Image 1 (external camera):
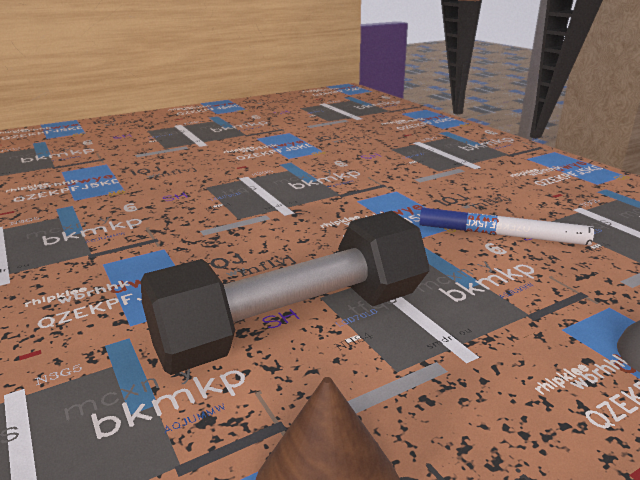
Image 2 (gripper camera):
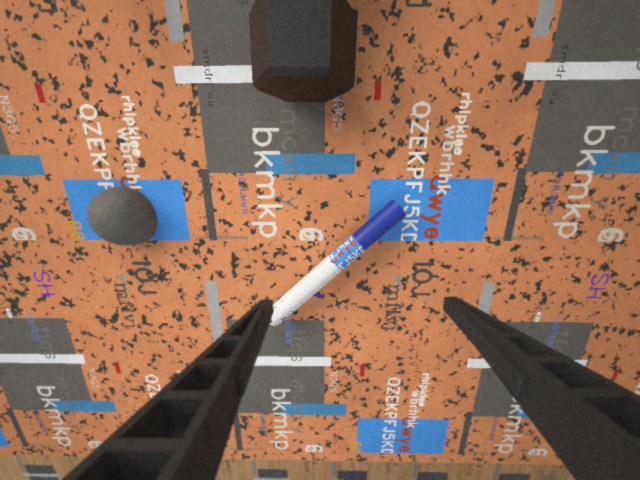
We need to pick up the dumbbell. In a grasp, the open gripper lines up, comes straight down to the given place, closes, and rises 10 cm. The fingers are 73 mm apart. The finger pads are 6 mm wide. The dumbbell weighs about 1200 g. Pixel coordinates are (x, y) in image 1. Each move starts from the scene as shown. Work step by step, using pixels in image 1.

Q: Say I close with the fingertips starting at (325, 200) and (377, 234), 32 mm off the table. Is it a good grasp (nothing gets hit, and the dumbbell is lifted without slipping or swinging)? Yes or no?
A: Way in: a finger hits the dumbbell at (379, 217).
Answer: No

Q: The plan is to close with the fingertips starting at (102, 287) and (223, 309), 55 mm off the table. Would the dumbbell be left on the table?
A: Way in: clear.
Between the pads: nothing. They close 3 mm short of it.
Answer: Yes
